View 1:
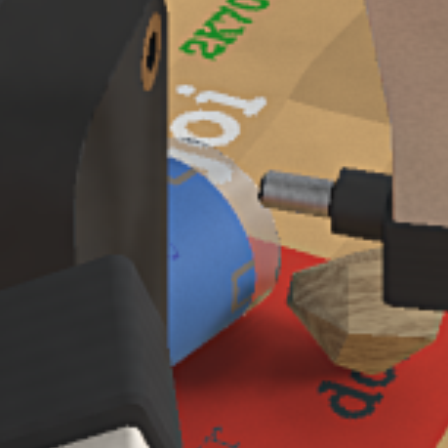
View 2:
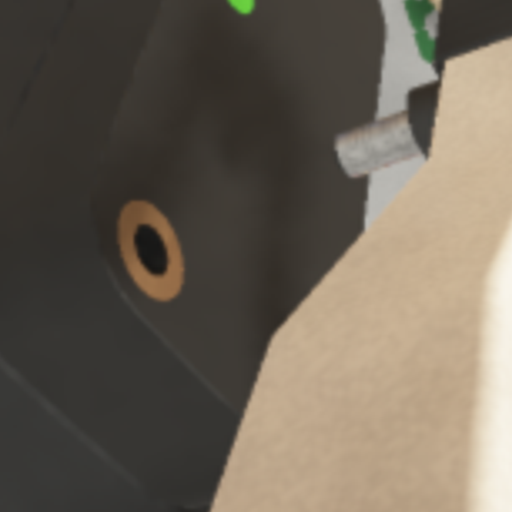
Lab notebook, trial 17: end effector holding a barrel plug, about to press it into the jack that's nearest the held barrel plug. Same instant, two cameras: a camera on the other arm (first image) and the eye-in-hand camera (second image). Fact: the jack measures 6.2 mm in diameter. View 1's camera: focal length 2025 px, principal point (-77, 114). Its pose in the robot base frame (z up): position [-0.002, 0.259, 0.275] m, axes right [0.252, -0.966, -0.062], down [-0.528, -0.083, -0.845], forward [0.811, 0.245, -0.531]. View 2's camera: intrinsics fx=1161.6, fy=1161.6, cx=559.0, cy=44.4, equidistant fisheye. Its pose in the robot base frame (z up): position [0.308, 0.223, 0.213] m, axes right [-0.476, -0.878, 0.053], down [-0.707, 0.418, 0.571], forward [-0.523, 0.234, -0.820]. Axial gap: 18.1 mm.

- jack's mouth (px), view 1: (151, 51)
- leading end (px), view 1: (261, 187)
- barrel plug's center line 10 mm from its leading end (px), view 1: (330, 199)
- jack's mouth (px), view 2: (151, 250)
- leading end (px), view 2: (341, 157)
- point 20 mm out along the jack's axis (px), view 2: (302, 193)
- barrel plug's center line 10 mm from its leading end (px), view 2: (417, 131)
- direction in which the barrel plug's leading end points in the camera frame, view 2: [-0.93, 0.33, 0.17]
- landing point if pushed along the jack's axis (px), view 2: (216, 205)
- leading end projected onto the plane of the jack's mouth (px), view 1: (138, 170)

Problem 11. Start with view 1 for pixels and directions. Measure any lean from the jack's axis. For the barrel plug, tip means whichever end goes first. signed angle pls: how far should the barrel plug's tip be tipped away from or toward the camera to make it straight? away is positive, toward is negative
-2°

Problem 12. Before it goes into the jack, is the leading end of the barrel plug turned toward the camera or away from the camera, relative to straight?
away

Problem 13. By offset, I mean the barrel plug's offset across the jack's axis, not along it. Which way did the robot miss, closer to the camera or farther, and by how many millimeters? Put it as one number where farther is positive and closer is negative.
+1.5 mm

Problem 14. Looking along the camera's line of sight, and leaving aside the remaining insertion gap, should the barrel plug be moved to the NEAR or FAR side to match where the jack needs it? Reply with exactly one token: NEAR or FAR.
NEAR

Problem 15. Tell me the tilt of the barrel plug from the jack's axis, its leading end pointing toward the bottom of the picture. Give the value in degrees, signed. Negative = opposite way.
-1
